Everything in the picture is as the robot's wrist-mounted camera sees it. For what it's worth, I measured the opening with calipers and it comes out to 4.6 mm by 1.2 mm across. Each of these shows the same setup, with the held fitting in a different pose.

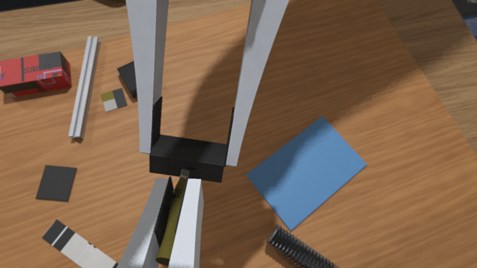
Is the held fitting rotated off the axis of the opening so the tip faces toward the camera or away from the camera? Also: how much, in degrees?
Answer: 1.8° toward
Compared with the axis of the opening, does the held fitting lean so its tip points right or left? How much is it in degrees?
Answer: 2.6° left
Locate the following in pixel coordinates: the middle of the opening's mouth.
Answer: (191, 168)

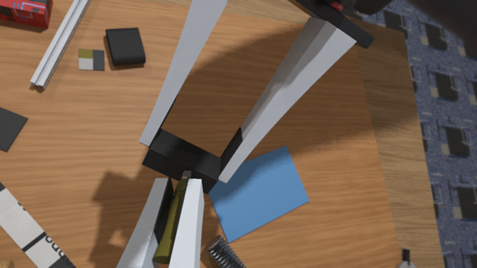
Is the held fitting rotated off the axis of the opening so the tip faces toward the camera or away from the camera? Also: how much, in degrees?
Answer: 0.0°
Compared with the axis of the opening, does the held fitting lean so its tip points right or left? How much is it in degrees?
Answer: 0.1° left
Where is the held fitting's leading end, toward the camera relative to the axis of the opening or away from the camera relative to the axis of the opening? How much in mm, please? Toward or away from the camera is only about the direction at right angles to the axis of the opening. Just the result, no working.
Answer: 2.0 mm toward
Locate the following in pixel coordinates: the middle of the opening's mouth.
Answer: (185, 173)
